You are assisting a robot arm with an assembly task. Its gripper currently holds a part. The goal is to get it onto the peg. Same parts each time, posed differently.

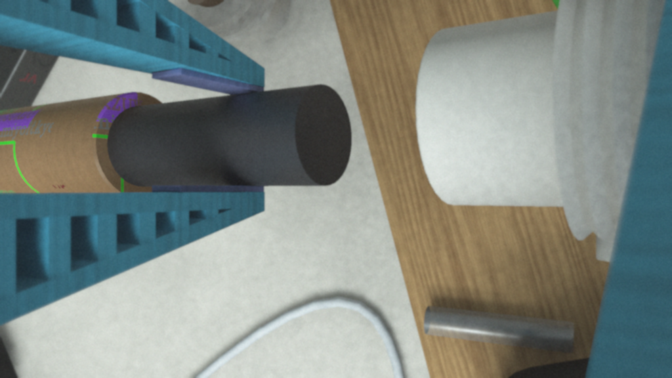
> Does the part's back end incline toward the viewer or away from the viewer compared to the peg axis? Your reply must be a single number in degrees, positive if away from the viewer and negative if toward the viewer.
0
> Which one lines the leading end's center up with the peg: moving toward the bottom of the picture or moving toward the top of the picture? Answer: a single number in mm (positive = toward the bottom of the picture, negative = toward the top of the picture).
2
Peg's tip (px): (325, 135)

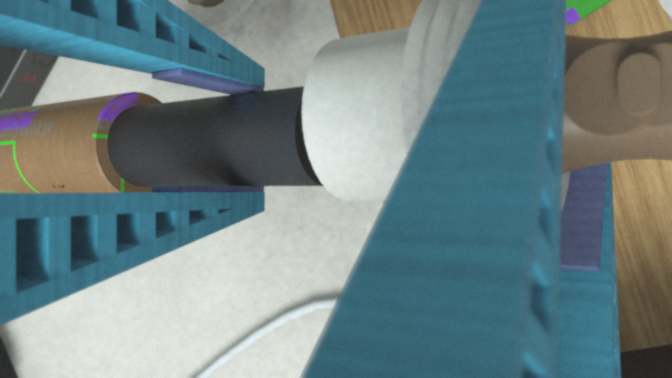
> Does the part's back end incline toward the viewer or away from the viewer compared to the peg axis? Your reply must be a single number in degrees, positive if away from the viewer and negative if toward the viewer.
0
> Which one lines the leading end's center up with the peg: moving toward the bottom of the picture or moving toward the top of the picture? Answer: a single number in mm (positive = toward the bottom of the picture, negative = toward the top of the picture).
3
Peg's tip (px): (325, 135)

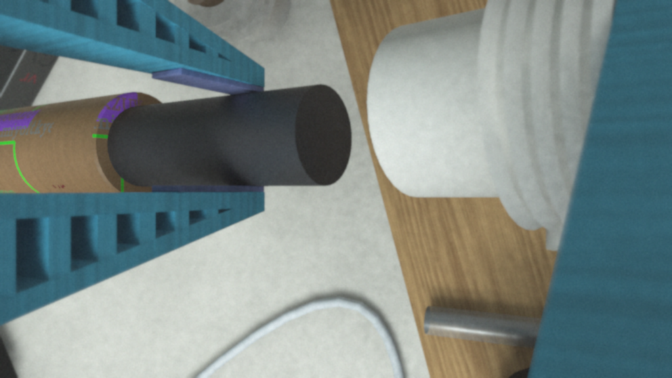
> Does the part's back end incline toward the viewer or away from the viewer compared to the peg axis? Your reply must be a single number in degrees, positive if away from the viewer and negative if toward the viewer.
-5
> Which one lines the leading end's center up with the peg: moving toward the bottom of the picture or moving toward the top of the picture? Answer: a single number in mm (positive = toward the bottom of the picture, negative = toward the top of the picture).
3
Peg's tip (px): (325, 135)

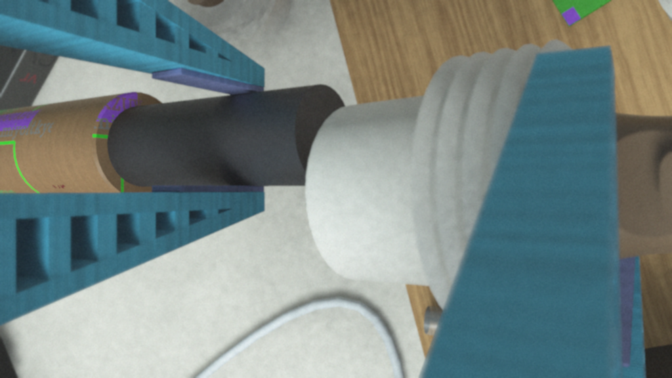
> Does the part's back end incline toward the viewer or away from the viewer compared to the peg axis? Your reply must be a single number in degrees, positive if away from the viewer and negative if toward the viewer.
-3
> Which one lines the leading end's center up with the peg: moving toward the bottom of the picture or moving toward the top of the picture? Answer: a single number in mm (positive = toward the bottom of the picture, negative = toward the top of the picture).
-11
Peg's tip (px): (325, 135)

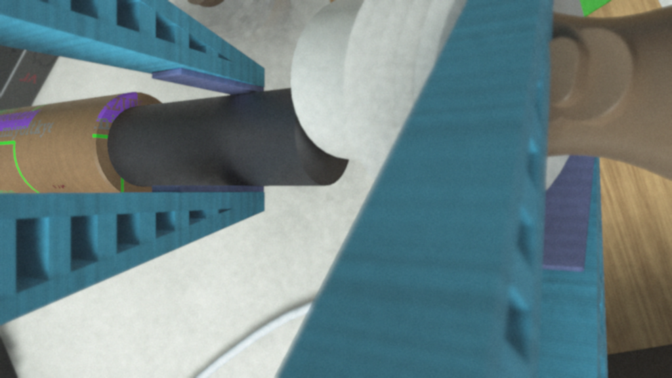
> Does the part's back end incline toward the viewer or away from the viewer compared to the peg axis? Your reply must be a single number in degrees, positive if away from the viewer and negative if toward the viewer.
-19
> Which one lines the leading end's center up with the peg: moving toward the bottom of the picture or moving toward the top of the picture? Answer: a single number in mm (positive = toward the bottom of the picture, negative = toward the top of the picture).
11
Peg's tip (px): (325, 135)

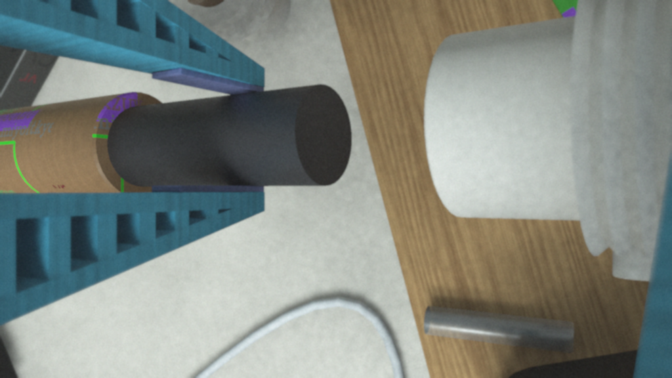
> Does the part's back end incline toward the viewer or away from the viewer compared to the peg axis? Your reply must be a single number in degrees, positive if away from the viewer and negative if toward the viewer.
0
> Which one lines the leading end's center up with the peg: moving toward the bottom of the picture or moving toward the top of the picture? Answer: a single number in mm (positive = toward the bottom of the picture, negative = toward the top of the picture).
0
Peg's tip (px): (325, 135)

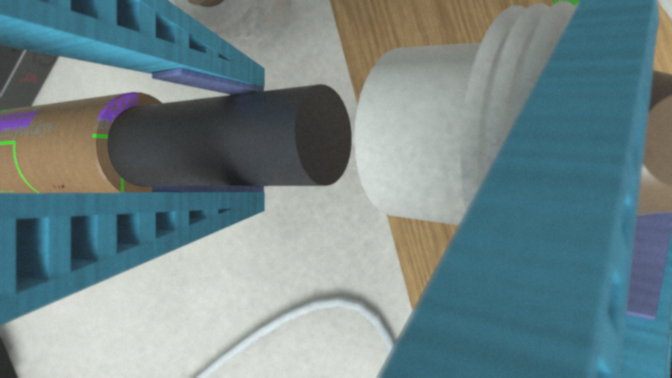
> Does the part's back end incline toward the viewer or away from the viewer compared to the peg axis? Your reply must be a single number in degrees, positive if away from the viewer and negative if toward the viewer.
-5
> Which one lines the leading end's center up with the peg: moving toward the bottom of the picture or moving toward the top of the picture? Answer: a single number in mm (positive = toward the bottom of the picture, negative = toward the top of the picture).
0
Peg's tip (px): (325, 135)

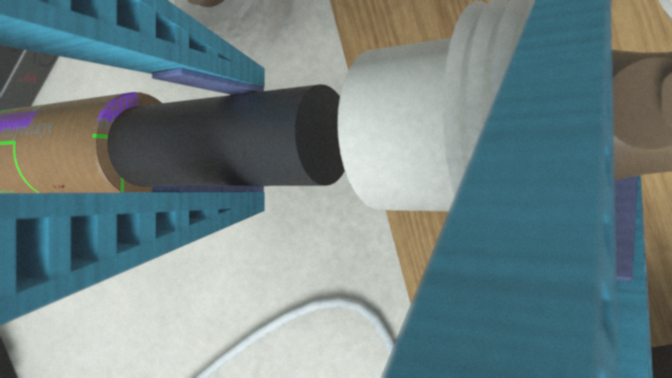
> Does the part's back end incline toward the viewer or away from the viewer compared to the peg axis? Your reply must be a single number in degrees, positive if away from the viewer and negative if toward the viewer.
0
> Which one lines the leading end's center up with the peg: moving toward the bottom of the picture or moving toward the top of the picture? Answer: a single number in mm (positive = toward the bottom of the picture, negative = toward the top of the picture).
0
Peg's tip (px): (325, 135)
